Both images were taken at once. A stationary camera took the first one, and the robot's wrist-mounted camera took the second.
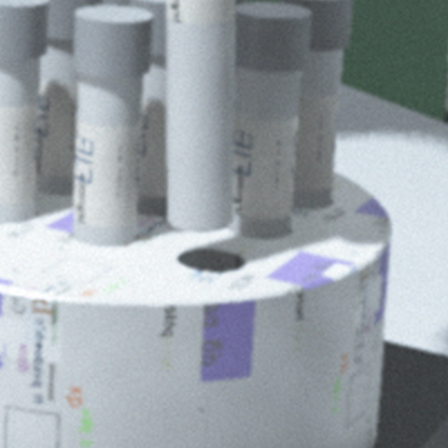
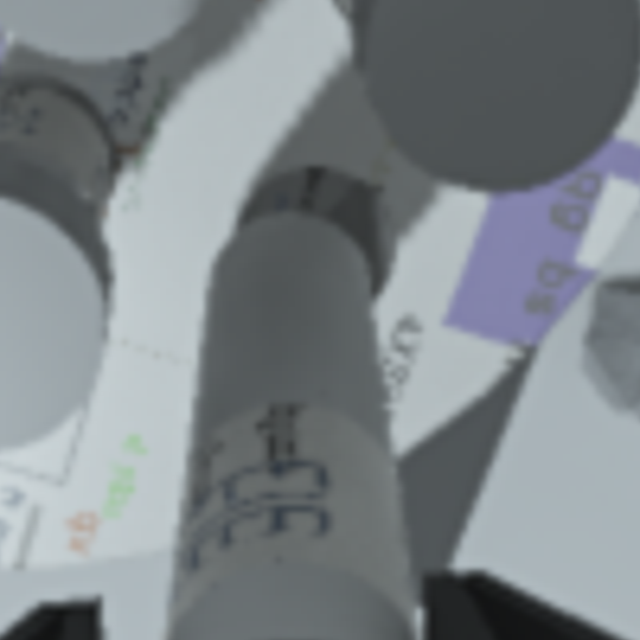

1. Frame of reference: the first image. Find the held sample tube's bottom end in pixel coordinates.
[200, 222]
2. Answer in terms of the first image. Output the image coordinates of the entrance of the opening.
[211, 260]
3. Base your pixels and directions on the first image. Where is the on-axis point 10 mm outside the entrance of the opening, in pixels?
[213, 223]
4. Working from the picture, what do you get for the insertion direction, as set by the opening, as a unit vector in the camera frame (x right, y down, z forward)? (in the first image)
[-0.02, 0.98, 0.21]
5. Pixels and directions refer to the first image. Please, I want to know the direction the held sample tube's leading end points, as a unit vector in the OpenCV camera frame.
[0.03, 0.97, 0.23]
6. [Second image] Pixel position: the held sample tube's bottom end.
[289, 290]
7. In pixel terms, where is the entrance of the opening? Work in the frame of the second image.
[313, 250]
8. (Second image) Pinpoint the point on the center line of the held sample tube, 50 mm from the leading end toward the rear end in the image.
[290, 488]
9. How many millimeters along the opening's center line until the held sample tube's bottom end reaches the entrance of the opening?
10.4 mm
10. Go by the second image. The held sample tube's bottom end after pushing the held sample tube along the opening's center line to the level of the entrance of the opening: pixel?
[284, 264]
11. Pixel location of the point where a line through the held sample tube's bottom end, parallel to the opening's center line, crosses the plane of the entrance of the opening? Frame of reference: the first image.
[198, 261]
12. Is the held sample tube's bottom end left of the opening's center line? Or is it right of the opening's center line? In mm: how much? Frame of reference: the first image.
left, 3.2 mm
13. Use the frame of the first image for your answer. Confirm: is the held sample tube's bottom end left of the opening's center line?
yes
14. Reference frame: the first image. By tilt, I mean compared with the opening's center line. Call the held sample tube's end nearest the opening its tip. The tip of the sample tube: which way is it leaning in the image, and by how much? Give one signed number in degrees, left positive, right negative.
-3°
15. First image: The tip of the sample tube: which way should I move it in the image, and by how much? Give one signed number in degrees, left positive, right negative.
3°
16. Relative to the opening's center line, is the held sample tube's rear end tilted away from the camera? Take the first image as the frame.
no
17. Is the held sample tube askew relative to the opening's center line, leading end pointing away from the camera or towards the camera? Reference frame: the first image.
away
